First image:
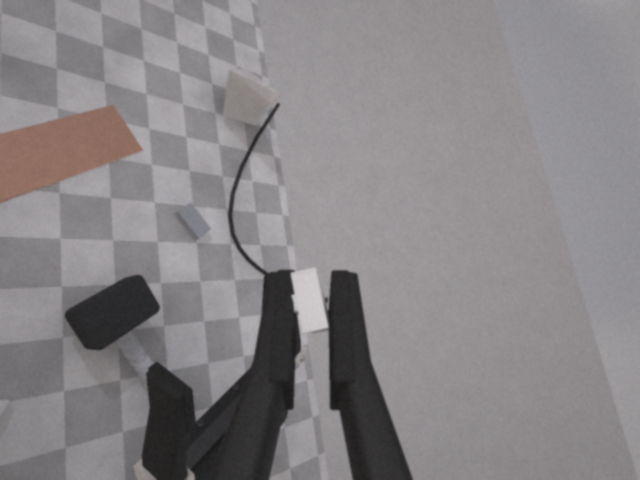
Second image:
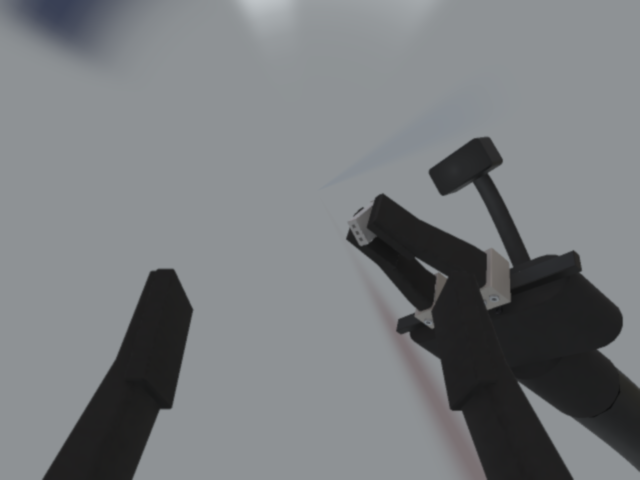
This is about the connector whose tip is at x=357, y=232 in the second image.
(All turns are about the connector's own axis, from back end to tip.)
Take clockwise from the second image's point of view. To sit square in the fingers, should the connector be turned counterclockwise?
Yes

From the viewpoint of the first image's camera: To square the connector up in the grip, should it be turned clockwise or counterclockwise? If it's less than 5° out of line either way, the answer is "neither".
Clockwise

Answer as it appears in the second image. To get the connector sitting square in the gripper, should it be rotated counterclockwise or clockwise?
Counterclockwise

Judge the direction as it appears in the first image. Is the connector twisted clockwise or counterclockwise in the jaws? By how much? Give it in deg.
12.4° counterclockwise
